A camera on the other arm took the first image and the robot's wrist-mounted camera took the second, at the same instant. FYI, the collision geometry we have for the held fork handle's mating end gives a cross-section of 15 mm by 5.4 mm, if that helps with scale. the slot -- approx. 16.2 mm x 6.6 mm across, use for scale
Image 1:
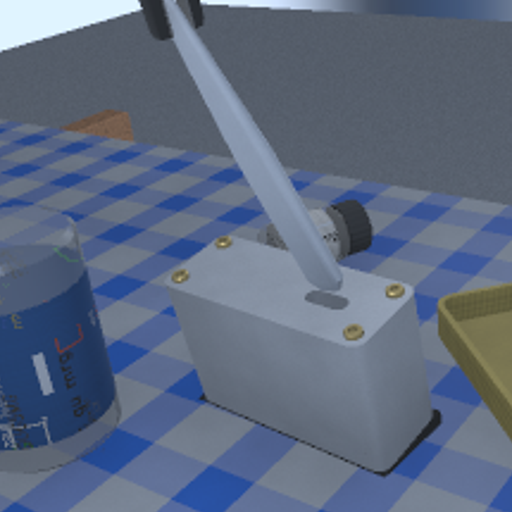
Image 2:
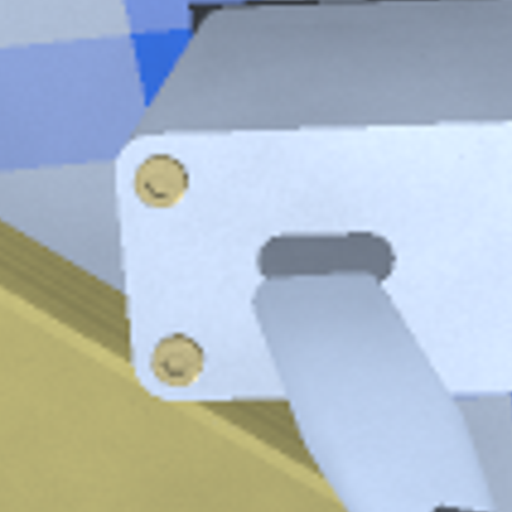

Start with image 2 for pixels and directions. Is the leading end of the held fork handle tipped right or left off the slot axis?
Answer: Left
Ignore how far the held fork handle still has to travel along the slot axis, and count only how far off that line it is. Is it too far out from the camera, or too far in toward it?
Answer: Too far out from the camera, 2.2 mm.
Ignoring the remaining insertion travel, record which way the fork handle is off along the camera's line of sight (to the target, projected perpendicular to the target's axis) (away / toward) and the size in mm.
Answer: Away, 2.2 mm
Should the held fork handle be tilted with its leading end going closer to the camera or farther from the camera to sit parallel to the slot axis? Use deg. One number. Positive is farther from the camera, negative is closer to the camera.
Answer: -12
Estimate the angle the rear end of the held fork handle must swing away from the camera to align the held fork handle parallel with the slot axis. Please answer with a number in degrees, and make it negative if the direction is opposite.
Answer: +12
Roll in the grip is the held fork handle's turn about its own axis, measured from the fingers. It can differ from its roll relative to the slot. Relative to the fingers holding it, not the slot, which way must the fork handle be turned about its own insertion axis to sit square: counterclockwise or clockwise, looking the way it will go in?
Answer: Clockwise
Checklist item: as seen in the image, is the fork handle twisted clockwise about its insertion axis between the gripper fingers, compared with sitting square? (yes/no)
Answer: No
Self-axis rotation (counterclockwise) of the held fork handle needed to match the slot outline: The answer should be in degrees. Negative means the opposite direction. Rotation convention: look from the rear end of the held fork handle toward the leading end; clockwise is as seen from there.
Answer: +3
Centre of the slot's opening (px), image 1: (326, 299)
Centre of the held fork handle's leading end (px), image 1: (331, 287)
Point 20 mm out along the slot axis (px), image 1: (315, 247)
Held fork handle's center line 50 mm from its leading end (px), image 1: (252, 153)
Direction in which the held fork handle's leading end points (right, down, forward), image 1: [0.44, 0.74, 0.50]
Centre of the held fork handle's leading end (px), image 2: (313, 288)
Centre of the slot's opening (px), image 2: (325, 260)
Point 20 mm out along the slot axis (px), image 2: (303, 332)
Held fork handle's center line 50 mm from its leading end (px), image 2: (385, 432)
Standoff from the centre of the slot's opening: 0.38 cm
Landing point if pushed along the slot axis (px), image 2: (317, 275)
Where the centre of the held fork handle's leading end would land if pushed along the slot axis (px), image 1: (333, 297)
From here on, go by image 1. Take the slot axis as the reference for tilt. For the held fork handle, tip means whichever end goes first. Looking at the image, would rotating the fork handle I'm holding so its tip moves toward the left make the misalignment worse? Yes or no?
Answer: No
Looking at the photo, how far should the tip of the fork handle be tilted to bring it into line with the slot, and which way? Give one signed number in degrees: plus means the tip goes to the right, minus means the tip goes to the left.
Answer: -16°
